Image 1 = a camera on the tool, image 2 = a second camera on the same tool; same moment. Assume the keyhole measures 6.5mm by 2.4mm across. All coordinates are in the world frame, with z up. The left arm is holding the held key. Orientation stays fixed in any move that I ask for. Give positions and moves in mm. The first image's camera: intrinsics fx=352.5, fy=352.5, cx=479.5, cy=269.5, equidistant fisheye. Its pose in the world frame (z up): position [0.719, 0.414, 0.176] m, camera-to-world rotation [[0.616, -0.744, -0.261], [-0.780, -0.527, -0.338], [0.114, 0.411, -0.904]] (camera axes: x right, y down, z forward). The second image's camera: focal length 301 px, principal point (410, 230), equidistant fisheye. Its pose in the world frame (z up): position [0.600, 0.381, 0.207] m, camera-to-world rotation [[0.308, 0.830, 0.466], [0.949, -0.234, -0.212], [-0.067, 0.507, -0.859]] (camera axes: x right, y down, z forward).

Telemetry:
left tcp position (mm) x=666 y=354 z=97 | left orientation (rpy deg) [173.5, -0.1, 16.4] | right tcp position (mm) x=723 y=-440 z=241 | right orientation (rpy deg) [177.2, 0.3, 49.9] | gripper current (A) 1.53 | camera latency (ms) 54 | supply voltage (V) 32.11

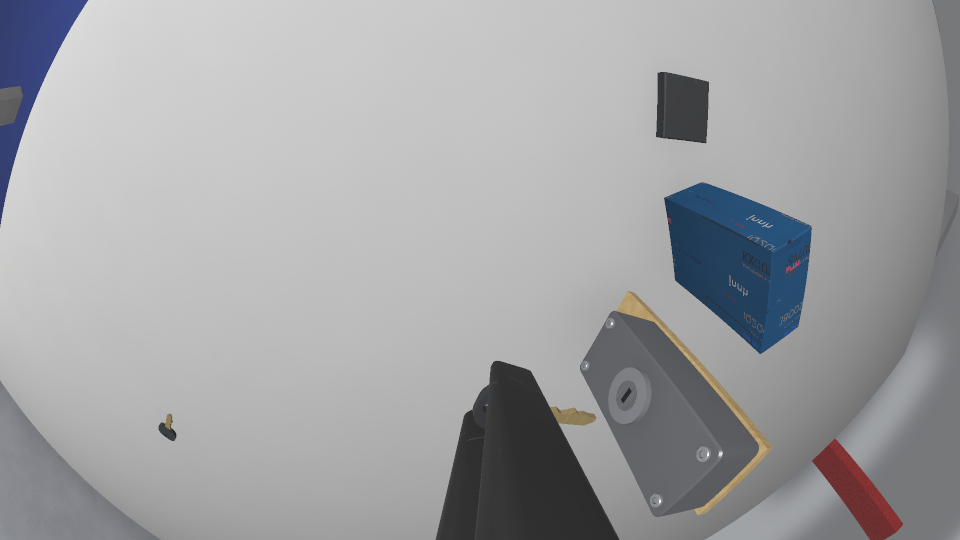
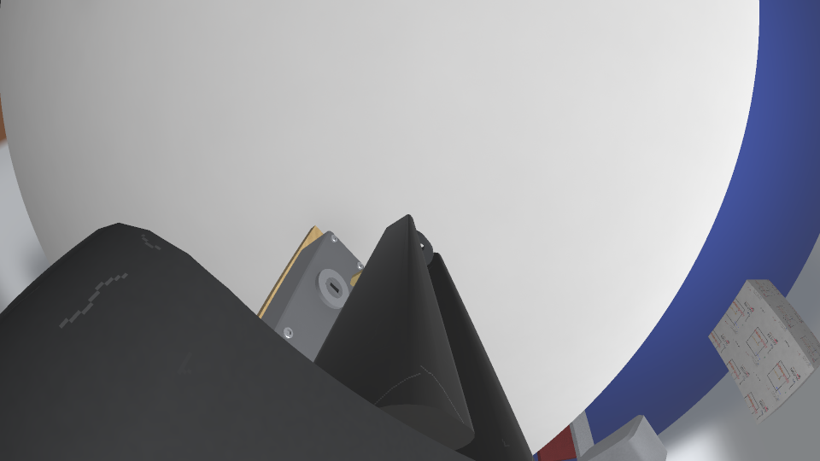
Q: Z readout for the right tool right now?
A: 241
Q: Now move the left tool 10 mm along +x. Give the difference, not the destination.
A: x=10 y=0 z=0
